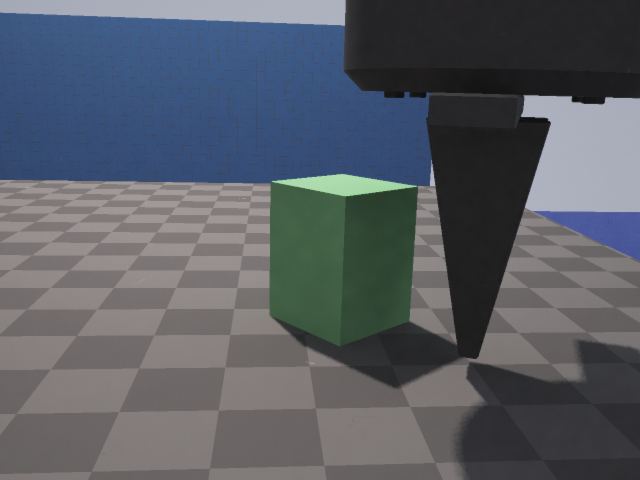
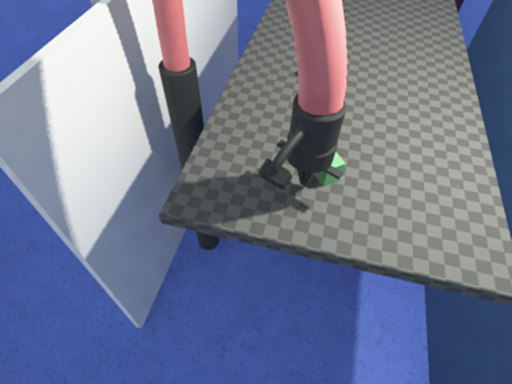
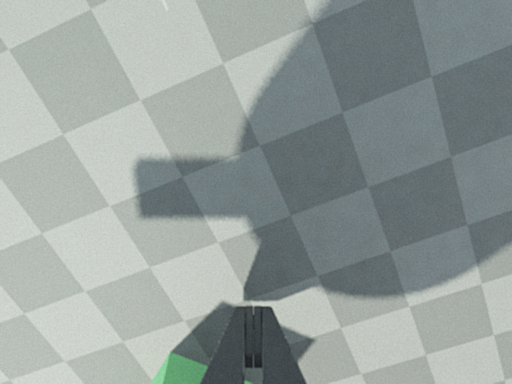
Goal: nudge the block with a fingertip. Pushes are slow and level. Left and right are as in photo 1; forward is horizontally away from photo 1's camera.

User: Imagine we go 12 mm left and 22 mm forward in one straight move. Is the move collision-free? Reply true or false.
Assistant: false
